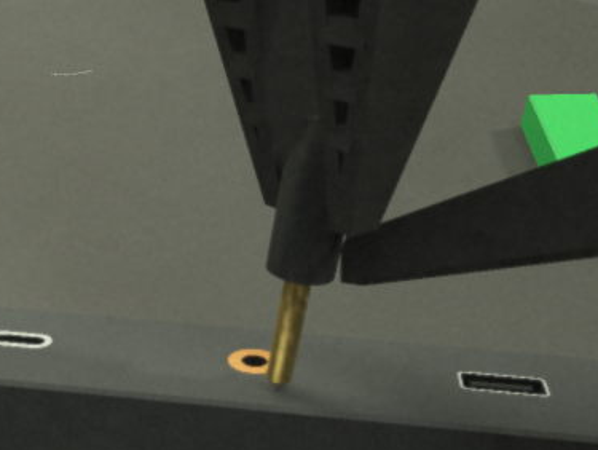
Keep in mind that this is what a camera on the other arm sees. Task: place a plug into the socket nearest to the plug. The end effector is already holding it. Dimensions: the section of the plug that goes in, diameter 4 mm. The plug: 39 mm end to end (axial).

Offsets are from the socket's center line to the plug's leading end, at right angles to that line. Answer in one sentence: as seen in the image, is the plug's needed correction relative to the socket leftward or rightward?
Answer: Its needed correction is leftward.

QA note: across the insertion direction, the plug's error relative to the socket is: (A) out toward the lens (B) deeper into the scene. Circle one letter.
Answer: A

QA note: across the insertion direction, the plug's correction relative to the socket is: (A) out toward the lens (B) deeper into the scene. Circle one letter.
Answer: B

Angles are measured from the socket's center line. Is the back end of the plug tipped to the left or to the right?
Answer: right

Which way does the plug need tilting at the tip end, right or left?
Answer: Right

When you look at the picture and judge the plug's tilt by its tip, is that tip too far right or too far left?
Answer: The tip is too far left.
